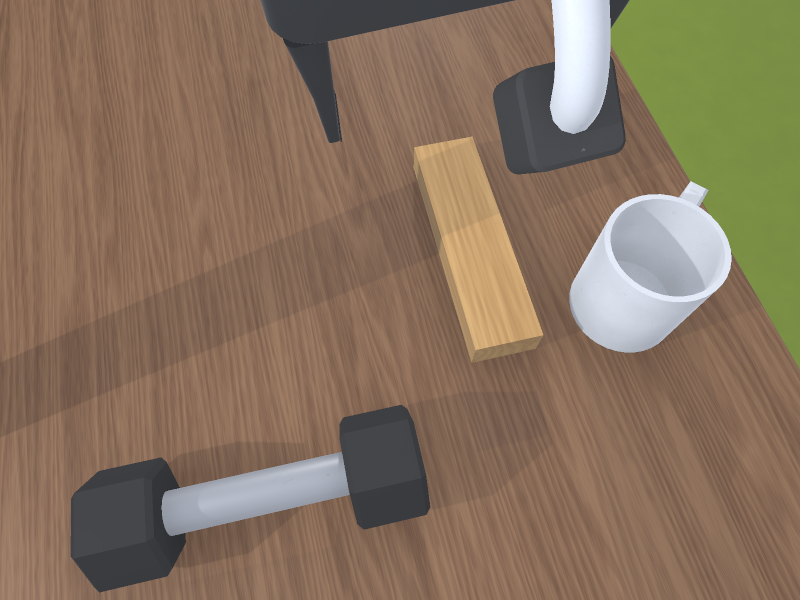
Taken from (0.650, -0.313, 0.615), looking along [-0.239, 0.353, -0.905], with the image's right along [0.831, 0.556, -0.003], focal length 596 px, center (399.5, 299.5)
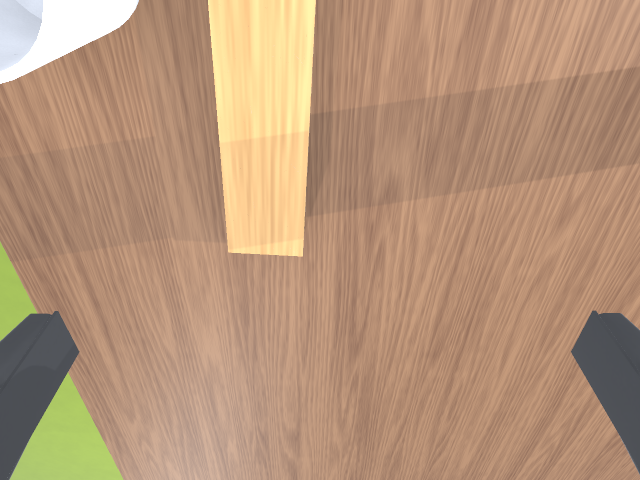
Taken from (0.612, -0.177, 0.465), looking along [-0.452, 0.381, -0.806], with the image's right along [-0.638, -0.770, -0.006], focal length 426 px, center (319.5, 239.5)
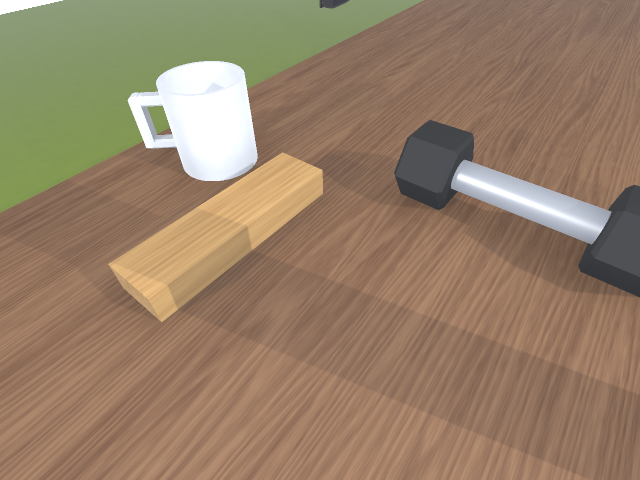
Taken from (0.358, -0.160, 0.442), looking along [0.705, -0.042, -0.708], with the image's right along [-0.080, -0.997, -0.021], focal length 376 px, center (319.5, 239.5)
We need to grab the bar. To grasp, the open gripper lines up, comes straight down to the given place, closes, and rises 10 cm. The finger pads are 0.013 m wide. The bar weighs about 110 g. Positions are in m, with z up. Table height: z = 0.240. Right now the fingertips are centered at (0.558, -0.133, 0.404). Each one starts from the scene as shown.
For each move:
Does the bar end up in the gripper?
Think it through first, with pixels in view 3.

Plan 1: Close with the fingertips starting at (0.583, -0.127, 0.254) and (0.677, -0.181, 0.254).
Open fingertips: (259, 209) and (320, 141)
Their height above the table: 0.014 m
Way in: a finger hits the bar at (250, 197).
Answer: No.

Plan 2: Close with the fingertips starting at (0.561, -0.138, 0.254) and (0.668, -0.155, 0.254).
Open fingertips: (274, 228) and (293, 148)
Their height above the table: 0.014 m
Way in: clear.
The fingers overlap it by 0.011 m from their tips.
They meet a corner or a slope.
That's too steep for friction to hold.
Answer: No.

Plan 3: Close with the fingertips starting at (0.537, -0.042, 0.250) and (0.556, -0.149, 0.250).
Open fingertips: (133, 266) and (289, 235)
Their height above the table: 0.010 m
Way in: a finger hits the bar at (124, 254).
Answer: No.

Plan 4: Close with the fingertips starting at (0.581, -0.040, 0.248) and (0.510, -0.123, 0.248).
Open fingertips: (148, 224) and (250, 291)
Their height above the table: 0.008 m
Way in: clear.
The fingers overlap it by 0.017 m from their tips.
Width at the pads: 0.044 m
Once gripped, the pads press on it head-on.
Weight: about 110 g
Center of mass: (231, 223), 0.035 m horizontally from the middle of where it's gripped
The pads can hold that.
Answer: Yes.

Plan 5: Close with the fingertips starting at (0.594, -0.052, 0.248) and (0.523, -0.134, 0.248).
Open fingertips: (166, 212) and (268, 273)
Their height above the table: 0.008 m
Way in: clear.
The fingers overlap it by 0.016 m from their tips.
Width at the pads: 0.044 m
Once gripped, the pads press on it head-on.
Weight: about 110 g
Center of mass: (231, 223), 0.018 m horizontally from the middle of where it's gripped
The pads can hold that.
Answer: Yes.
